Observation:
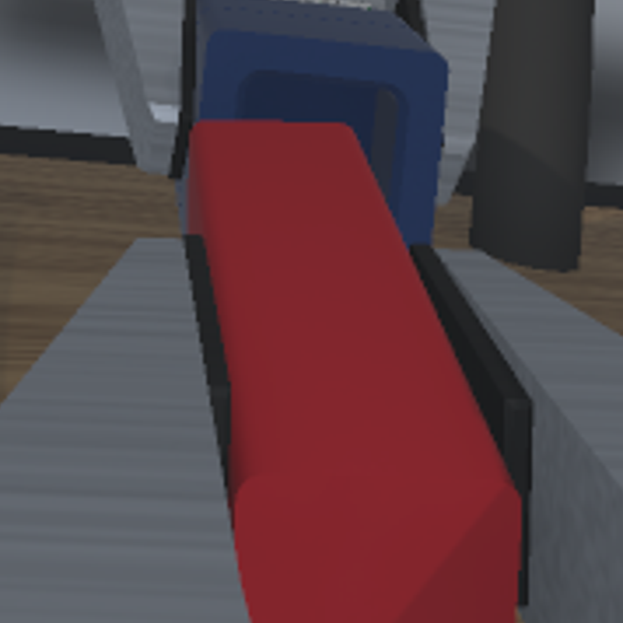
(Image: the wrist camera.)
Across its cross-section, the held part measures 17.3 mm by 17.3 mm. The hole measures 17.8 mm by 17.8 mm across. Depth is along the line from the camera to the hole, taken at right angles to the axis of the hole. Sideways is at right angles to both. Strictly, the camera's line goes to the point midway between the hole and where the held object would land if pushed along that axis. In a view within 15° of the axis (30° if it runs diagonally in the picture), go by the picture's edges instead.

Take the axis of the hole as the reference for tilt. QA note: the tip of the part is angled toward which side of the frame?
Right
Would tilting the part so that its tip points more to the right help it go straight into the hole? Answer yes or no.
no
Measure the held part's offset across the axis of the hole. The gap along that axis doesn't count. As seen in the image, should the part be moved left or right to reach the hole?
Right
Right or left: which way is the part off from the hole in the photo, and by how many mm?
Left, 6.3 mm
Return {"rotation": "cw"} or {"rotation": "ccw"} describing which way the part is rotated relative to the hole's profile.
{"rotation": "ccw"}
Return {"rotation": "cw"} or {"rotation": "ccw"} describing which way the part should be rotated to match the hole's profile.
{"rotation": "cw"}
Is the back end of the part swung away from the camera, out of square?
Yes
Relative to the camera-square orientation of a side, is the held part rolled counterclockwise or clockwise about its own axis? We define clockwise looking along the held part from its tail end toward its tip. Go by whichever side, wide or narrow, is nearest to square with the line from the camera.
clockwise
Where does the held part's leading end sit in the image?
(270, 201)
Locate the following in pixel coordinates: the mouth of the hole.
(316, 162)
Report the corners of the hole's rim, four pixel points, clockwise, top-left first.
(247, 76), (402, 93), (386, 248), (231, 231)
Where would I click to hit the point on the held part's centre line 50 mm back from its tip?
(366, 580)
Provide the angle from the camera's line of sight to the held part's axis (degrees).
27 deg
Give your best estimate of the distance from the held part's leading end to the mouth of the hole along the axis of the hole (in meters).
0.0124 m
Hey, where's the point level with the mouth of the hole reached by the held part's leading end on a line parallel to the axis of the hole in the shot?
(256, 162)
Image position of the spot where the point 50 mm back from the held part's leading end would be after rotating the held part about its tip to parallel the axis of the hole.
(371, 488)
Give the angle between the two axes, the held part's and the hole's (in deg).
7 deg
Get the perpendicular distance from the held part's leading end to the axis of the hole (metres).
0.0069 m
